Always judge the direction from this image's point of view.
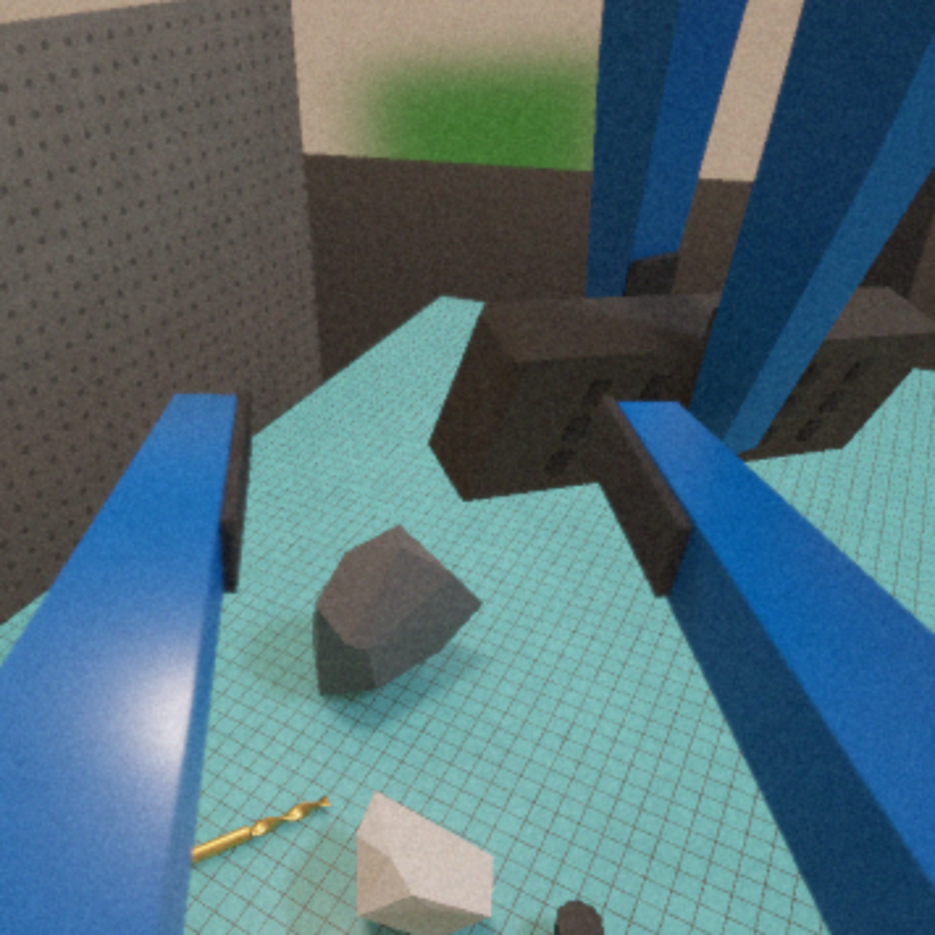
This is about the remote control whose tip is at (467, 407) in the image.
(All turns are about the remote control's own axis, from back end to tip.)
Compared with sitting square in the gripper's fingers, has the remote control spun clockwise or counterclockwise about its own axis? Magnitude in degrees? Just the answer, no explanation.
clockwise, 10°
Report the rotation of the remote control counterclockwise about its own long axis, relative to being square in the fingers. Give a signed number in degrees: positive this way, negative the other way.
-10
